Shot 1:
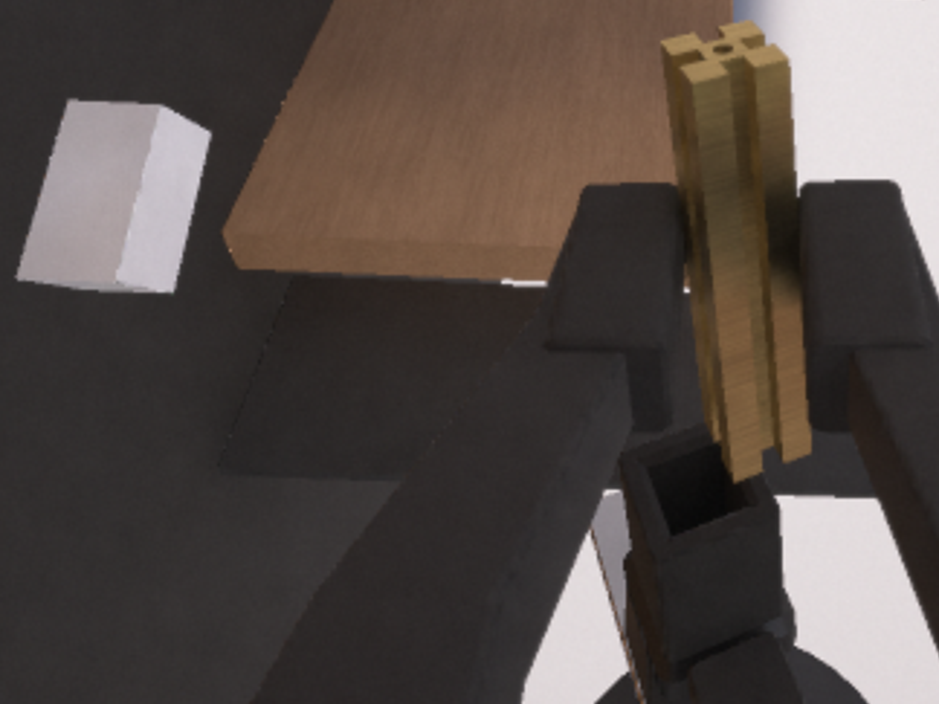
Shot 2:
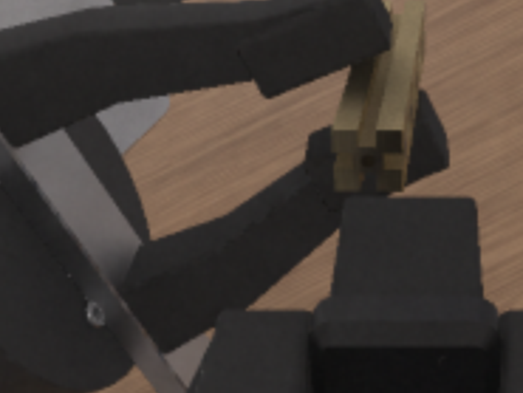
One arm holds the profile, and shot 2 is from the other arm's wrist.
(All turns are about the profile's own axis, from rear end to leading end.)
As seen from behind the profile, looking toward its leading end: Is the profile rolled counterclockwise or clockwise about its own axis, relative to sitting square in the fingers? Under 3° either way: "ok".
counterclockwise

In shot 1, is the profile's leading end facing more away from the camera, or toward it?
away

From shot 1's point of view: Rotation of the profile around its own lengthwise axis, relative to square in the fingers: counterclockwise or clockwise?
counterclockwise
